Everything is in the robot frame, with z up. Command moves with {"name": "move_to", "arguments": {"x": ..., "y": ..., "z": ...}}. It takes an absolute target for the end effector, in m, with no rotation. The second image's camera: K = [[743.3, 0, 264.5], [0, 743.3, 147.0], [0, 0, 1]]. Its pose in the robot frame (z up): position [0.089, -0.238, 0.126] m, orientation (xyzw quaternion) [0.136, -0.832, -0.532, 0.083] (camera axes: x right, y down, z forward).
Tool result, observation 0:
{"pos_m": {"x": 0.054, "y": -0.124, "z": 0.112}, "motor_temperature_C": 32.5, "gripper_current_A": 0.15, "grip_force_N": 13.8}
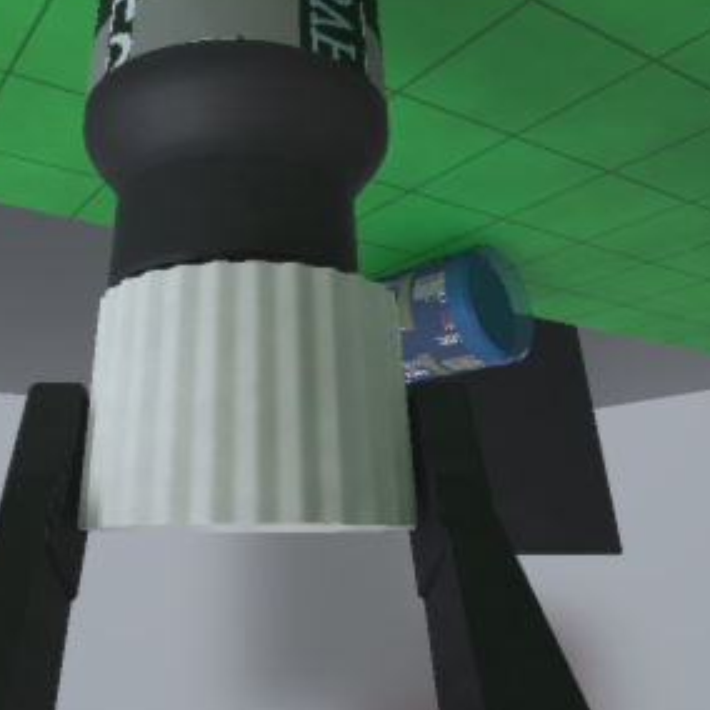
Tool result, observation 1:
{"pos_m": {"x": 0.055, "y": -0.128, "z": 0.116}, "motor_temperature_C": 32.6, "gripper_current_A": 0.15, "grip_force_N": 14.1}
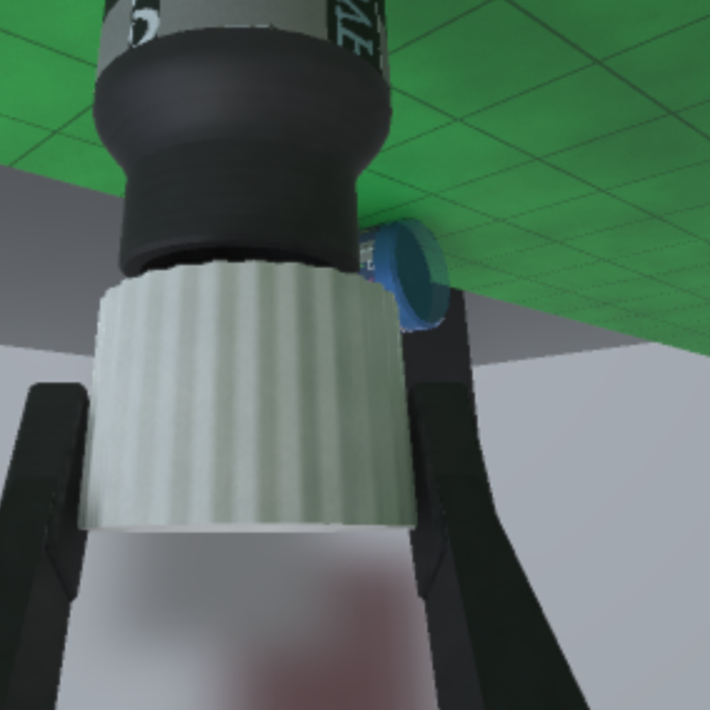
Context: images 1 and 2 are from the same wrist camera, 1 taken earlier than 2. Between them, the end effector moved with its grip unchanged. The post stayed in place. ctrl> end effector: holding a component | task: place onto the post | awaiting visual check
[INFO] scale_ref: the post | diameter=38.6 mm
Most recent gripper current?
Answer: 0.15 A
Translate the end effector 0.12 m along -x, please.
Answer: {"name": "move_to", "arguments": {"x": -0.065, "y": -0.128, "z": 0.116}}
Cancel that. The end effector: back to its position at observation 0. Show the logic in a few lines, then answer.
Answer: Now at {"x": 0.055, "y": -0.128, "z": 0.116}
Move by {"x": -0.001, "y": 0.004, "z": -0.004}
x: 0.055 - 0.001 = 0.054
y: -0.128 + 0.004 = -0.124
z: 0.116 - 0.004 = 0.112
=> {"name": "move_to", "arguments": {"x": 0.054, "y": -0.124, "z": 0.112}}
